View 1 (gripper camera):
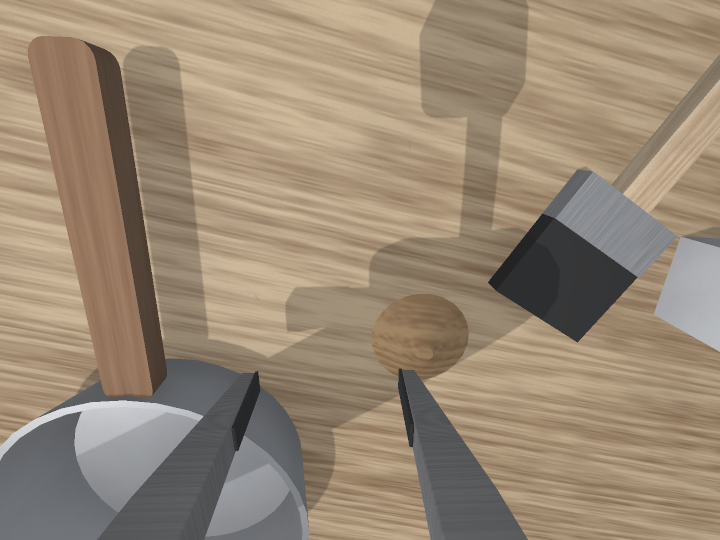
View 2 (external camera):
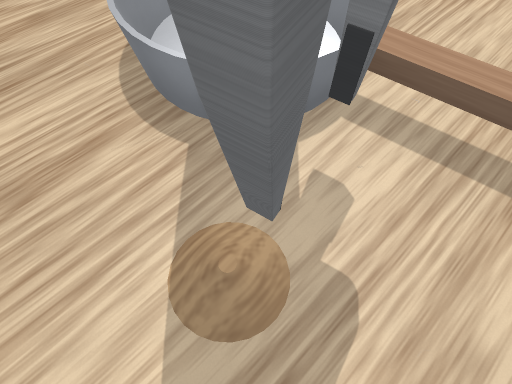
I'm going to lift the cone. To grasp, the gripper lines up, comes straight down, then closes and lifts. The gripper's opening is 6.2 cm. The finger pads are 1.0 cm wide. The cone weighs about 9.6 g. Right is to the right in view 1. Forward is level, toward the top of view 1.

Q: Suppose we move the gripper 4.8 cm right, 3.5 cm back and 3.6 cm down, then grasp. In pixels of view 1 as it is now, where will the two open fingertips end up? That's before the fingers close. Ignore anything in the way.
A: [364, 392] and [471, 390]

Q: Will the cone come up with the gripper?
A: No.
